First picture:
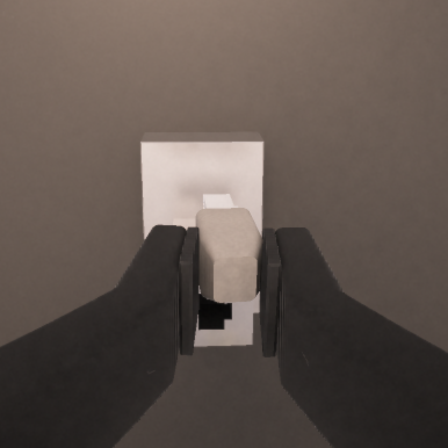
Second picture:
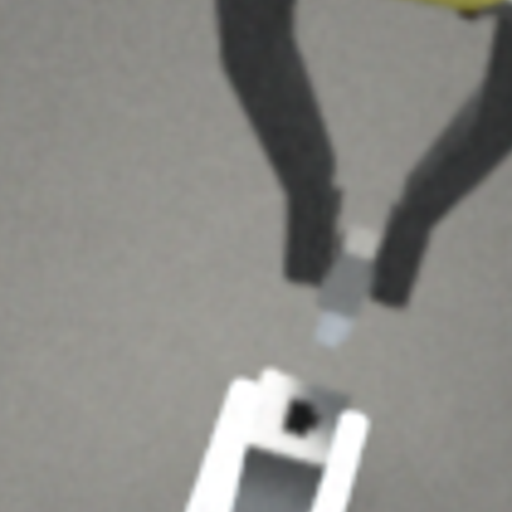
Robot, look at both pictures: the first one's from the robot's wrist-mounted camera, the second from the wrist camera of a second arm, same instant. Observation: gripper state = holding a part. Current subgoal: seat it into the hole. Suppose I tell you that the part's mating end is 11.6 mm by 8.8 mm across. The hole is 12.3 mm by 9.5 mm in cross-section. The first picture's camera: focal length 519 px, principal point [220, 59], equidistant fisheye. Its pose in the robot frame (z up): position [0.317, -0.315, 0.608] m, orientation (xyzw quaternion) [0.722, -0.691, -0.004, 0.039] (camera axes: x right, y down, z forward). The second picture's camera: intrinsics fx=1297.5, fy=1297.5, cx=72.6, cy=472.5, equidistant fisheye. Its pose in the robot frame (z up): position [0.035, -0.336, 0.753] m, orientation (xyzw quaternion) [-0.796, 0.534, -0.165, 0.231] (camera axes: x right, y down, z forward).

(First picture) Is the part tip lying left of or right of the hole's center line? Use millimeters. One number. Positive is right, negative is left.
3.3

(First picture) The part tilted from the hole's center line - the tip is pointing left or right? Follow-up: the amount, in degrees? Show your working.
Tip at [216, 215]
30 mm back along its center line: [231, 266]
If it were straight, that would be at [221, 266]
The difference has a component of 9.3 px right
At about 4.97 px/mm, that's 9.3 / 4.97 = 1.9 mm
Its tail end leans asin(1.9 / 30) = 4° that way, so its tip points left
Final answer: left, 4°

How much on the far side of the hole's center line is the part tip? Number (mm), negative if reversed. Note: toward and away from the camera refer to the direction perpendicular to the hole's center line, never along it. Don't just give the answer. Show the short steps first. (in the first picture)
The first picture: tip at [216, 215], hole at [211, 312]
The second picture: tip at [329, 329], hole at [297, 417]
Let g be the gap along the axis, d the offset away from the first picture's camera, and s the offset to the right in the first picture
s ≈ 3.3 mm
In the first picture it looks -24.9 mm out along the axis: 0.52 g + 0.85 d - 0.02 s = -24.9
In the second picture it looks 25.7 mm out along the axis: 0.6 g - 0.8 d + 0.03 s = 25.7
Solving: g = 2.0 mm, d = -30.5 mm
Final answer: -30.5
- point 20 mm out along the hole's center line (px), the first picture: [213, 352]
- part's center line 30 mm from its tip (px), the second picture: [355, 258]
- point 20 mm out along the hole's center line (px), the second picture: [310, 371]
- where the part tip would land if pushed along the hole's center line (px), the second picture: [327, 334]
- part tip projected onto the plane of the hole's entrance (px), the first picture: [215, 212]

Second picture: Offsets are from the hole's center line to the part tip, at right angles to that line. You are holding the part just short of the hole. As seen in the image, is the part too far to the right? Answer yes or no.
Yes

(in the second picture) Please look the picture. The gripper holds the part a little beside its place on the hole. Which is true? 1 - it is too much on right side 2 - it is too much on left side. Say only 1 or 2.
1
